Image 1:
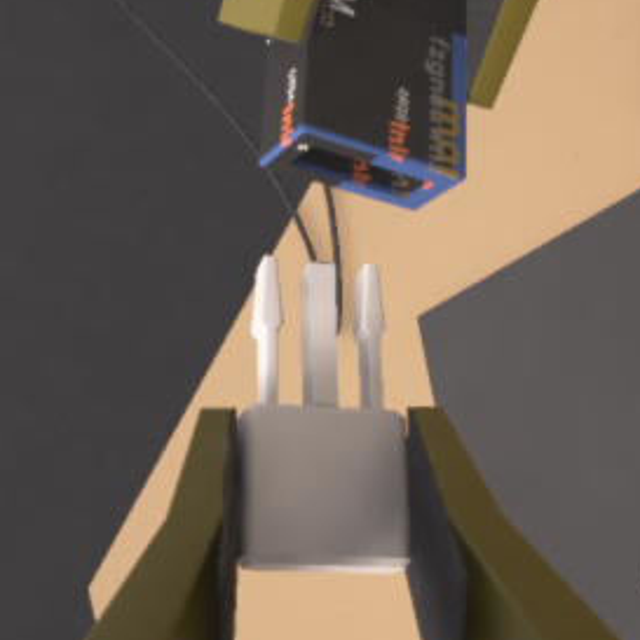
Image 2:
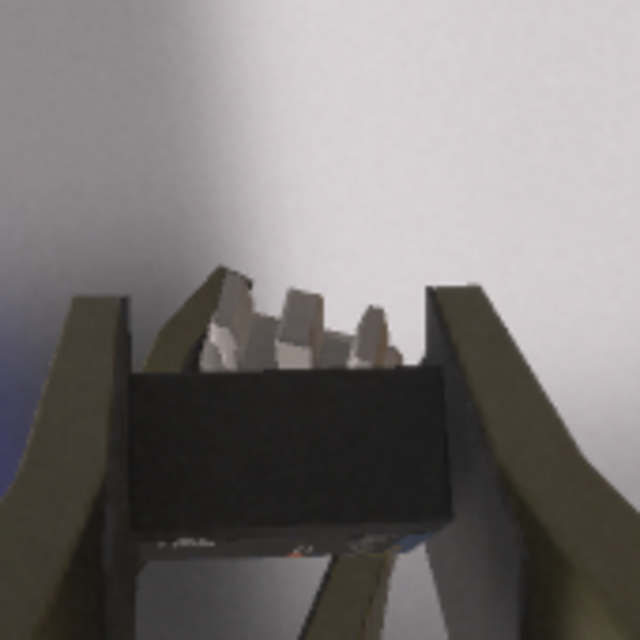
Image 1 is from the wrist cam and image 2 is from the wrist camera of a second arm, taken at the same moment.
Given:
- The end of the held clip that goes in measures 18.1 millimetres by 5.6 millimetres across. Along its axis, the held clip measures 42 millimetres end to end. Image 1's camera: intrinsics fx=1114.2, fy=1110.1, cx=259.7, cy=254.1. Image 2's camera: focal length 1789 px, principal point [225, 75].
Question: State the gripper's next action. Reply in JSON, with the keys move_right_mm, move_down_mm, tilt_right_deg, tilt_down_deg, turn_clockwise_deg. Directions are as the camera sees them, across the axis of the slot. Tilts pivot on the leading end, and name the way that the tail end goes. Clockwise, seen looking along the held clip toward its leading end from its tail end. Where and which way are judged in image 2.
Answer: {"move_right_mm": -3.1, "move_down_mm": 17.8, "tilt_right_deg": -4, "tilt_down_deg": -2, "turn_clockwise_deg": 16}
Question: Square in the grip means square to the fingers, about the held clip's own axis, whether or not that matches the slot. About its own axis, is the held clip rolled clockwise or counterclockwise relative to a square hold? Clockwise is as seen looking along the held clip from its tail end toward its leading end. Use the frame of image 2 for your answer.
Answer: Clockwise
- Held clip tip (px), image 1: [317, 267]
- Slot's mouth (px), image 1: [362, 174]
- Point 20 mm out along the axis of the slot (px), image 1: [357, 319]
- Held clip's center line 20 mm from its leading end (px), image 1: [320, 404]
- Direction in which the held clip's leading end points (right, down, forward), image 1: [0.00, -0.92, 0.39]
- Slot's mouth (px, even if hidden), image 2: [272, 492]
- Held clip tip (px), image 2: [299, 316]
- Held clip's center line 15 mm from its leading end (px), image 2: [301, 348]
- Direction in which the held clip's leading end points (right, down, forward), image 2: [-0.05, -0.35, -0.93]
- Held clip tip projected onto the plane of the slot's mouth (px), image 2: [302, 303]
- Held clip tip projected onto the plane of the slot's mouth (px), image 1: [319, 227]
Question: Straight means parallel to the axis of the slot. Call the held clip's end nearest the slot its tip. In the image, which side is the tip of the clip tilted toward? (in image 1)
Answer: Left
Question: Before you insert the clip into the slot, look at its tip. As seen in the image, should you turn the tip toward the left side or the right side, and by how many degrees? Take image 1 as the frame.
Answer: The right side, 4 degrees
